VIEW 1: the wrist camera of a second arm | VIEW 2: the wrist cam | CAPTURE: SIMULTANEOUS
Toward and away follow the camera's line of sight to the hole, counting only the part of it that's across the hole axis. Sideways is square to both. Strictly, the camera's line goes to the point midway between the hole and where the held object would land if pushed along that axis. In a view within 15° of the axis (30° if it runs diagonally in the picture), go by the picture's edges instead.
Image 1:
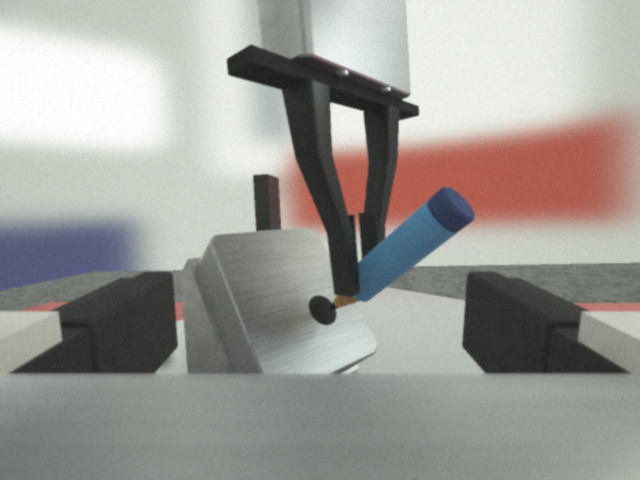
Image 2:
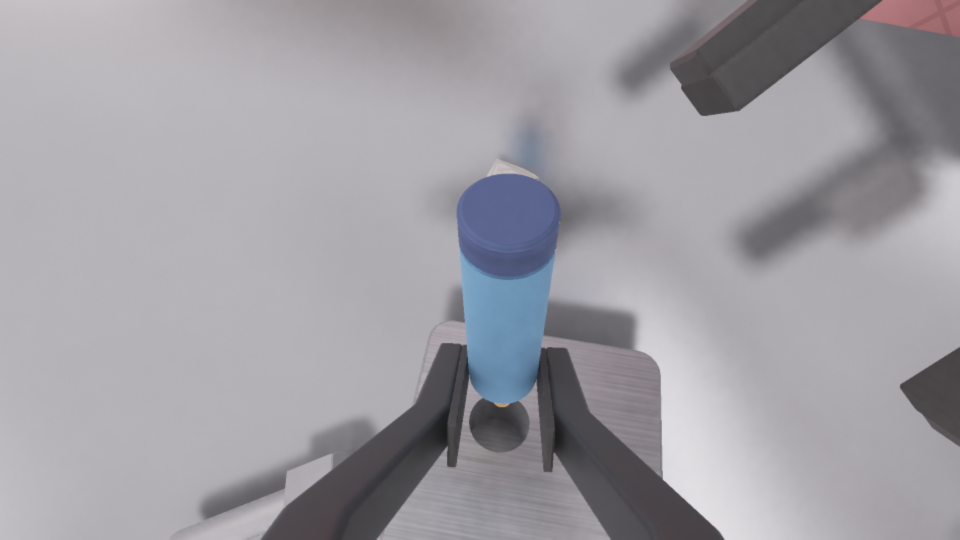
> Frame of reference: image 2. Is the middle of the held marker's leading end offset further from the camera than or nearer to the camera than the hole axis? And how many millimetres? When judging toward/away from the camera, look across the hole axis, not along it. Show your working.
Image 2: leading end at (501, 406), hole at (499, 422)
Image 1: leading end at (331, 308), hole at (322, 309)
Let g be the gap along the axis, d the offset away from image 2's camera, and s the offset to the right in image 2
s ≈ -0.2 mm
In image 2 it looks 4.5 mm out along the axis: 0.35 g + 0.94 d = 4.5
In image 1 it looks 3.8 mm out along the axis: 0.68 g - 0.25 d - 0.68 s = 3.8
Solving: g = 6.3 mm, d = 2.4 mm
Final answer: further, 2.4 mm
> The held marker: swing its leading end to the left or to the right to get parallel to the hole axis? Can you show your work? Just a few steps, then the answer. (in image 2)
Leading end at (501, 406)
50 mm back along its center line: (504, 318)
If it were straight, that would be at (518, 318)
The difference has a component of 13.6 px to the left
At about 4.66 px/mm, that's 13.6 / 4.66 = 2.9 mm
Its rear end leans asin(2.9 / 50) = 3° that way, so its leading end points to the right
Final answer: left
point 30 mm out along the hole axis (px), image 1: (354, 282)
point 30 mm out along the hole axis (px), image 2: (507, 379)
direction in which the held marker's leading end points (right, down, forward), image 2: [0.02, 0.57, 0.82]
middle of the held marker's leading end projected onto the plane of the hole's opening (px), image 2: (500, 414)
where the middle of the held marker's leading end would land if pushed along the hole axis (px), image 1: (325, 313)
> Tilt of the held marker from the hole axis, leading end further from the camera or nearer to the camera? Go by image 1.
nearer
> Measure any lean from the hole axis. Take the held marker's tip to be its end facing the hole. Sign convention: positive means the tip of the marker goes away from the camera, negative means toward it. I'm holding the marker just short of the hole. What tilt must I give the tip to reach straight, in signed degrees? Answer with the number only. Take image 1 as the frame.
3
